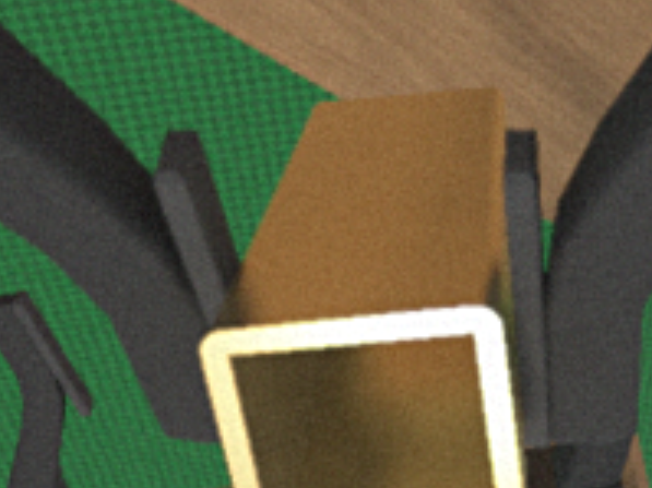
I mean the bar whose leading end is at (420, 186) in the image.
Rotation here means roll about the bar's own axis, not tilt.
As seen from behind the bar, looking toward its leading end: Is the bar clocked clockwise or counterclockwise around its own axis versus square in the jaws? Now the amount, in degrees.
counterclockwise, 4.4 degrees
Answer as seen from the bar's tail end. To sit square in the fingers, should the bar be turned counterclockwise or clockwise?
clockwise
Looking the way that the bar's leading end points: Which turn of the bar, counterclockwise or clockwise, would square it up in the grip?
clockwise
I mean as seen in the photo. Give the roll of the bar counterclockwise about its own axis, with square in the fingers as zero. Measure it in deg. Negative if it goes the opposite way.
4.4
